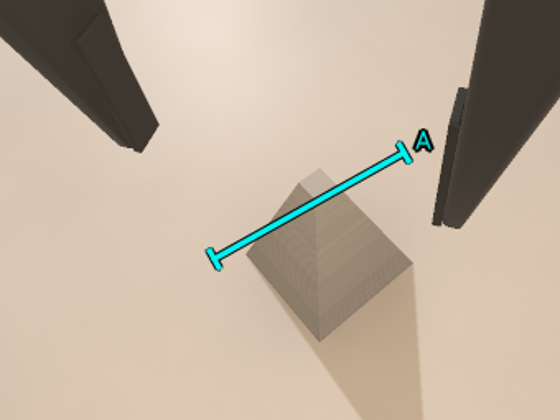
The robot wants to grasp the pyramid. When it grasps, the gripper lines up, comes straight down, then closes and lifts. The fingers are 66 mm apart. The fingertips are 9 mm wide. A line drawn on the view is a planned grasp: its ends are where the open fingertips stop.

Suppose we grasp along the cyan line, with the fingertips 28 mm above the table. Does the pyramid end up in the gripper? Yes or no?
Yes
